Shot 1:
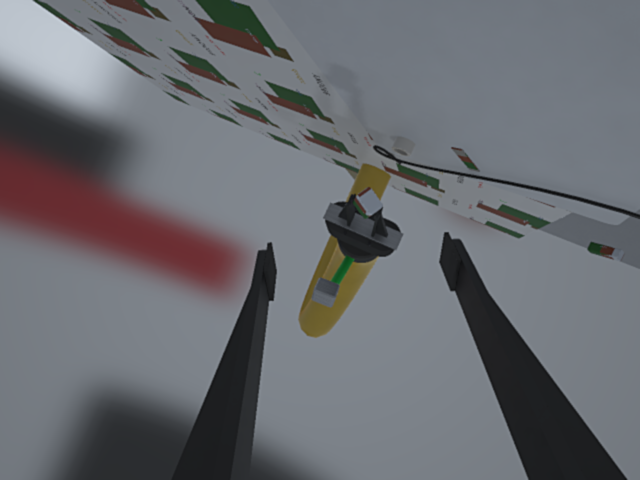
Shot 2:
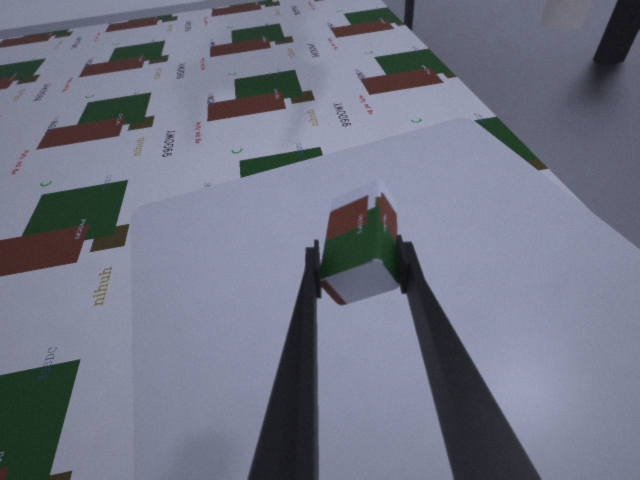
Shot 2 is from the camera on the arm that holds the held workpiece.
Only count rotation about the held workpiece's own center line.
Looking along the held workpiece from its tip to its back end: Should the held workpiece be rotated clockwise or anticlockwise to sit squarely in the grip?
anticlockwise
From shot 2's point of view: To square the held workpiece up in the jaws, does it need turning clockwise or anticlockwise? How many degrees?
clockwise, 30 deg
